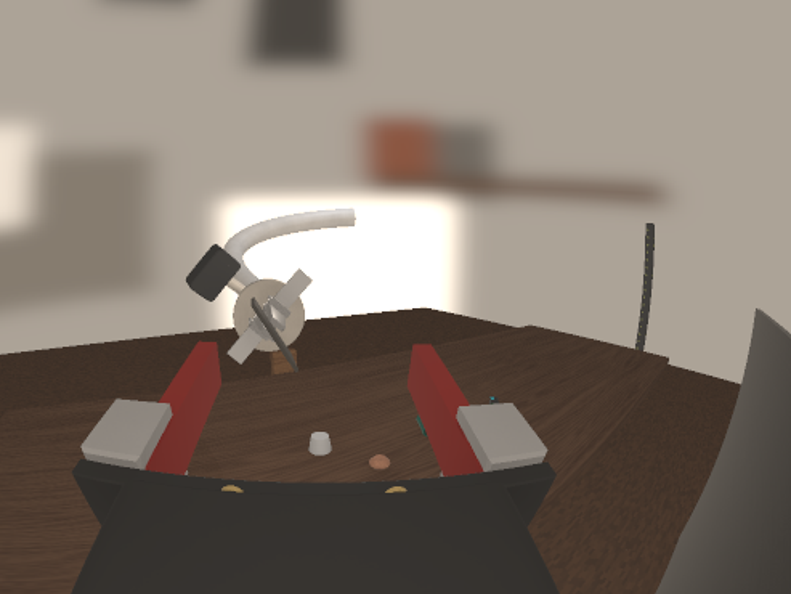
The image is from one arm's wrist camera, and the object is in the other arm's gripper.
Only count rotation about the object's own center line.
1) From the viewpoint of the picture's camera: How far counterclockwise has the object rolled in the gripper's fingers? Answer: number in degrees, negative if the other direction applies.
-16.5
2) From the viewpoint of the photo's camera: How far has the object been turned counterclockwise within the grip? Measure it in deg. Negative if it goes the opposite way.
-16.5
